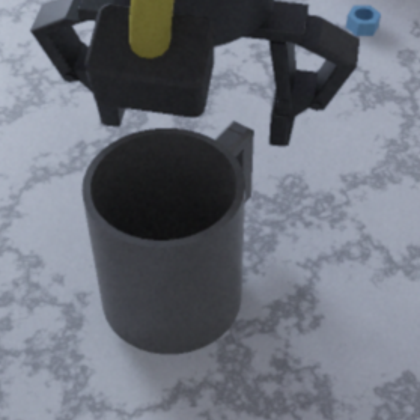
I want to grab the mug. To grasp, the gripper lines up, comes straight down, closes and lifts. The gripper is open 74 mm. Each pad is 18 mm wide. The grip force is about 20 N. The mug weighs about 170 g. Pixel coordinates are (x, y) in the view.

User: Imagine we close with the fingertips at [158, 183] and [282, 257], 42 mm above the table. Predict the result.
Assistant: A finger hits the mug on the way in.
